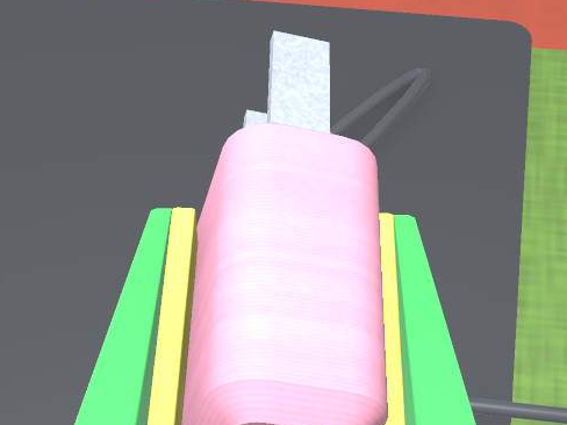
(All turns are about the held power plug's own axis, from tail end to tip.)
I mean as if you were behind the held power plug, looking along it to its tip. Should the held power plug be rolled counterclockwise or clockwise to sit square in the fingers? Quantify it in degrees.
Counterclockwise, 13.9°
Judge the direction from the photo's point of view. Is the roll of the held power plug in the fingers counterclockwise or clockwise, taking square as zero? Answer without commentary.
Clockwise
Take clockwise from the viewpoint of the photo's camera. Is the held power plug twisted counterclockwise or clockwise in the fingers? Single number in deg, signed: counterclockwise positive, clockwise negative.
-13.9
